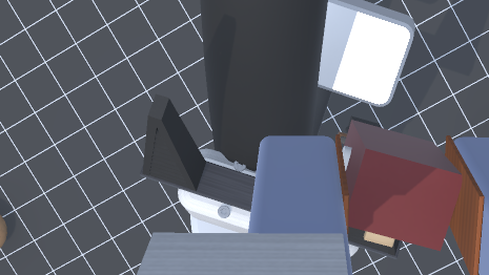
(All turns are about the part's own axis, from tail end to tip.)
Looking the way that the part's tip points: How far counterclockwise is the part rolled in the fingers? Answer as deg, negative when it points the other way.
-15
